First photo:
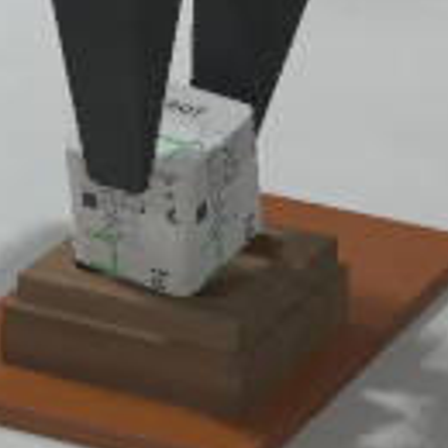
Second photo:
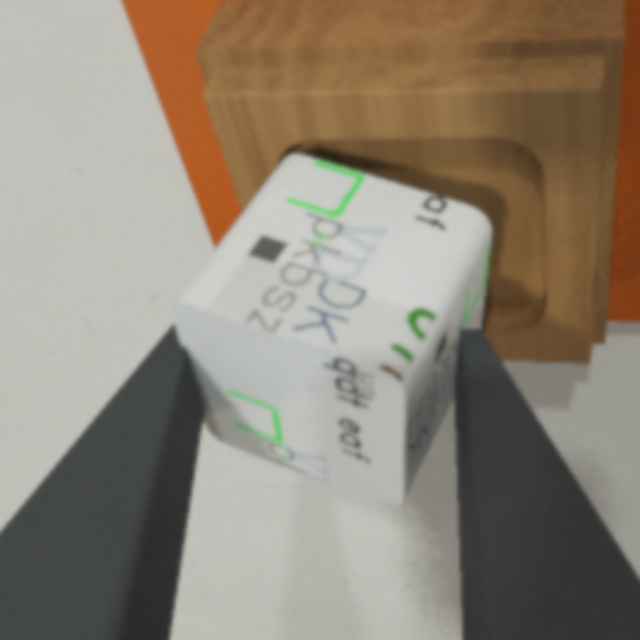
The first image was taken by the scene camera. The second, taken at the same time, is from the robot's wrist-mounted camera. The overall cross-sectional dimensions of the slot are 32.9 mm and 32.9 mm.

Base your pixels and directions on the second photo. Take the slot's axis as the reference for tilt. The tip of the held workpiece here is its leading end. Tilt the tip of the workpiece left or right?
Left

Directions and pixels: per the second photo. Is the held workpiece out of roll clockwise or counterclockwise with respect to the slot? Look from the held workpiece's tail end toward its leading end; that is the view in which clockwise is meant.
Clockwise

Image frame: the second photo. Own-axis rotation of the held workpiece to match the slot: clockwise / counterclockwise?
Counterclockwise

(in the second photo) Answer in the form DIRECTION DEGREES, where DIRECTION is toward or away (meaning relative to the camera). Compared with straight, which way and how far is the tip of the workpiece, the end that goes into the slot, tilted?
toward 4

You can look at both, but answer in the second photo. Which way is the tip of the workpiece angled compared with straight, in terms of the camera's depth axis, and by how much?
Toward the camera, 4°

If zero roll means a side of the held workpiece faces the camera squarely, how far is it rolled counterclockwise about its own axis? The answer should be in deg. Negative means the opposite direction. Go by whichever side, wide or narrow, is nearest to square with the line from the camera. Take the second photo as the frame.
22

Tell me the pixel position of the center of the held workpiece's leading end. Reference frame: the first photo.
[169, 239]

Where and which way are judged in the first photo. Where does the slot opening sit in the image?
[180, 253]

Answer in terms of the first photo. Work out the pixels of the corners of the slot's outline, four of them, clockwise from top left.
[62, 267], [142, 208], [295, 241], [221, 303]

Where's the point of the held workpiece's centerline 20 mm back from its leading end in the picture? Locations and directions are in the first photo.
[161, 150]

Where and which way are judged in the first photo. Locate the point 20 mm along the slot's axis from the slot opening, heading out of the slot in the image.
[184, 152]

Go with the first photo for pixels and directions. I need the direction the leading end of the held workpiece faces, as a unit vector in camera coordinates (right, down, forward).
[0.06, 0.93, 0.37]

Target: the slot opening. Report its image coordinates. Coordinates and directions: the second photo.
[417, 245]

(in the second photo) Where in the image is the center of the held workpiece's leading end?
[385, 262]

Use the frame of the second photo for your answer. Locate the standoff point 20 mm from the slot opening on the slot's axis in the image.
[393, 362]

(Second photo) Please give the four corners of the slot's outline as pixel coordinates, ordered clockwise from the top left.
[266, 140], [544, 136], [547, 335], [320, 329]

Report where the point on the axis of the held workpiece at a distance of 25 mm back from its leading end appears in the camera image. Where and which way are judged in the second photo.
[294, 410]

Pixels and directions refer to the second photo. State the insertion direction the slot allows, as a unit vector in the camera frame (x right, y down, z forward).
[0.14, -0.78, 0.61]

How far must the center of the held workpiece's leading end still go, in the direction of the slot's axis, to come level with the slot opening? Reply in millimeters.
4 mm

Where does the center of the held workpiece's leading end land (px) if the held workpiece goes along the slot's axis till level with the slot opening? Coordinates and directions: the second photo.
[390, 241]

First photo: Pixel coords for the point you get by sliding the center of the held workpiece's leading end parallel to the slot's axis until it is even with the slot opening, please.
[169, 259]

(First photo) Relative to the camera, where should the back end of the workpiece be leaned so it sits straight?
Away from the camera

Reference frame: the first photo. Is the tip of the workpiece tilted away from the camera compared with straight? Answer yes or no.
yes

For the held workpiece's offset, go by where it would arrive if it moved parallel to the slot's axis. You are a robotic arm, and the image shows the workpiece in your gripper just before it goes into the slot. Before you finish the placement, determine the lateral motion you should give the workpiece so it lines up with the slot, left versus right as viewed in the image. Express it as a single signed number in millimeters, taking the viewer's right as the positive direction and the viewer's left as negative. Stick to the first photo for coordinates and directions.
+2 mm

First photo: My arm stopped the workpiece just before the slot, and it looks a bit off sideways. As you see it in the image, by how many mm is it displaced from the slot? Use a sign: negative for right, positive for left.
+2 mm

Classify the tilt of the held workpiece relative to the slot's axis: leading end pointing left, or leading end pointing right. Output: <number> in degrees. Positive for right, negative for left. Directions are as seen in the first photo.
6

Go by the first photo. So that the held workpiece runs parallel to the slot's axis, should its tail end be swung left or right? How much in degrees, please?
Right, 6 degrees
